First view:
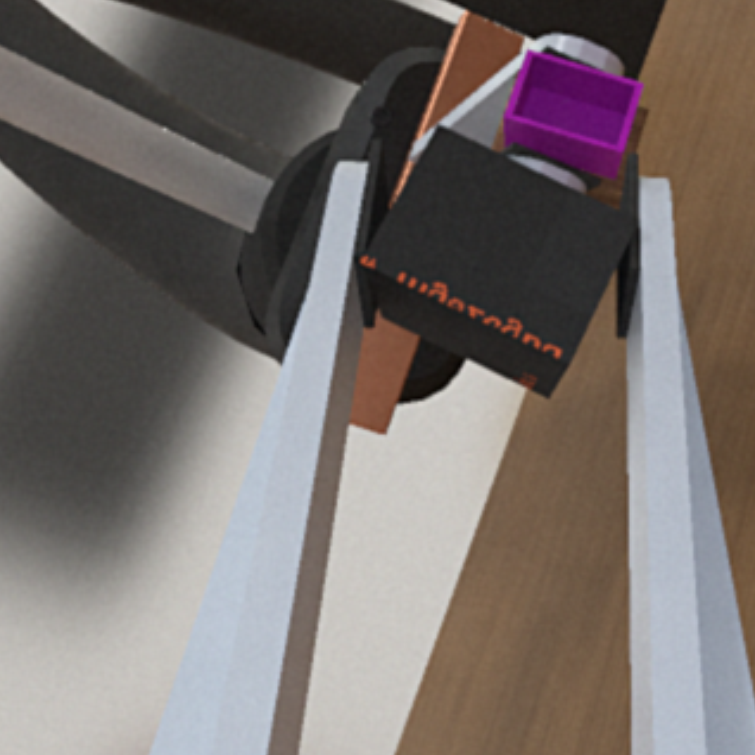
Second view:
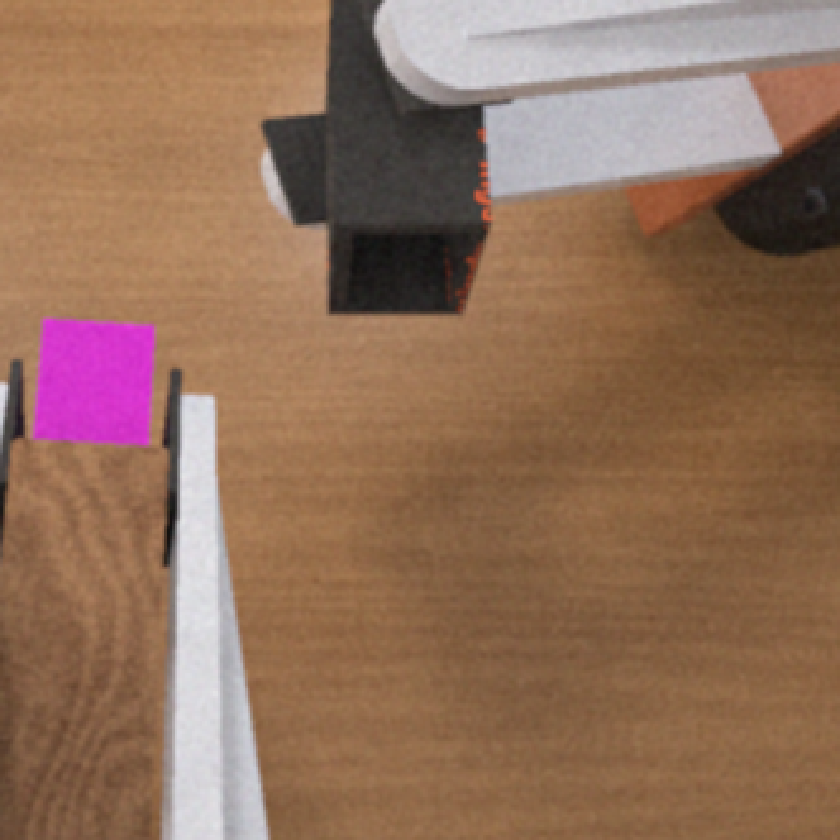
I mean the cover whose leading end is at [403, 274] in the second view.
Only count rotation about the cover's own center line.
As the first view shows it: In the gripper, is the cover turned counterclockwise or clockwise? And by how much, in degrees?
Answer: clockwise, 23°
